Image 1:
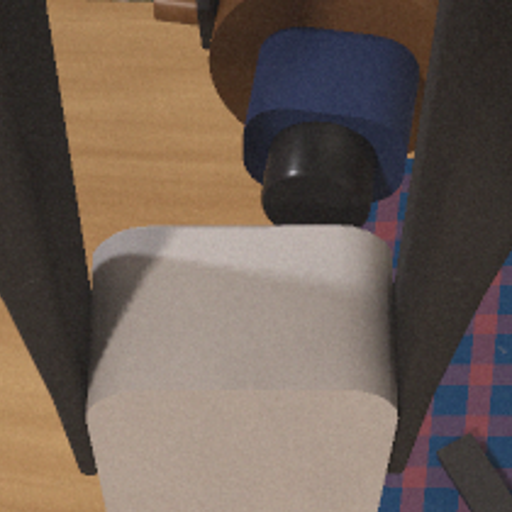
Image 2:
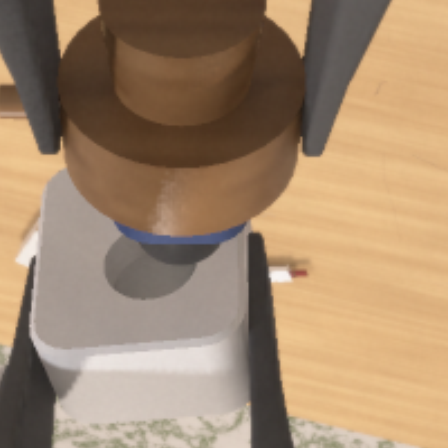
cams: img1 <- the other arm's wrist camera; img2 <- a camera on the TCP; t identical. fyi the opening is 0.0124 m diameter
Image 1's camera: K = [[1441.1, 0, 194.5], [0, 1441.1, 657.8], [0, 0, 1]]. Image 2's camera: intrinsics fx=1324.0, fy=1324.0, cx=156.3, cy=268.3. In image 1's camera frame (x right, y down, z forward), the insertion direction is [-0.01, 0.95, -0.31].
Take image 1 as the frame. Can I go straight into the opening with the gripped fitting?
No. Swing the gripped fitting's tail end 10 deg to the left, pivoting on its leading end. Shift the gripped fitting 5 mm to the left and 3 mm further from the camera. Then slide it straight in.
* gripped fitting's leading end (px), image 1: [314, 209]
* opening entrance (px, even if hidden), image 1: [260, 302]
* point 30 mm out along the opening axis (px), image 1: [259, 50]
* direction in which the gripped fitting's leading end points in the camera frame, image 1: [-0.18, 0.94, -0.29]
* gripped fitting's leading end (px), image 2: [180, 232]
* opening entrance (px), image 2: [150, 260]
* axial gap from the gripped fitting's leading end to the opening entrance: 9 mm
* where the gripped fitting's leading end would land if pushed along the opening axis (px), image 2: [190, 274]
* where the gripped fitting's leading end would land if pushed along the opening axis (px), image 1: [315, 285]
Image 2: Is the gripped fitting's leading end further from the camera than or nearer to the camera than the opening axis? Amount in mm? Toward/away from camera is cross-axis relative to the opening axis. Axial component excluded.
4 mm nearer
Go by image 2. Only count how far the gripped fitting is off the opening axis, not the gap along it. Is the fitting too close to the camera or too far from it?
Too close
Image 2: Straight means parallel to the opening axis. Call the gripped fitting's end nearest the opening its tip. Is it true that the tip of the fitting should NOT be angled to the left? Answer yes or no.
yes
